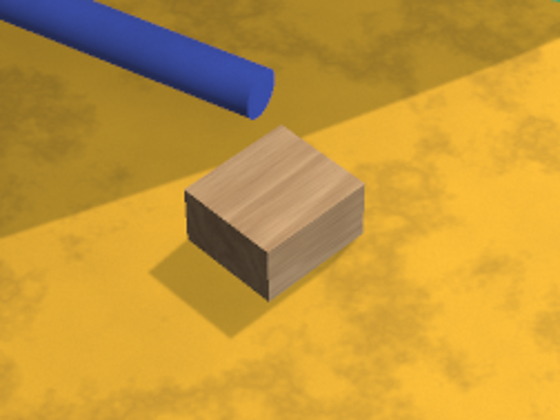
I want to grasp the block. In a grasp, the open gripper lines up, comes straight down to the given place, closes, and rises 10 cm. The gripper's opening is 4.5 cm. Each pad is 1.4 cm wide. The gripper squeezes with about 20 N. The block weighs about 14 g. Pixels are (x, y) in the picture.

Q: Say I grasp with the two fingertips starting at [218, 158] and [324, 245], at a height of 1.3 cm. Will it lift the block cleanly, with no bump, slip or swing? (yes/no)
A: yes
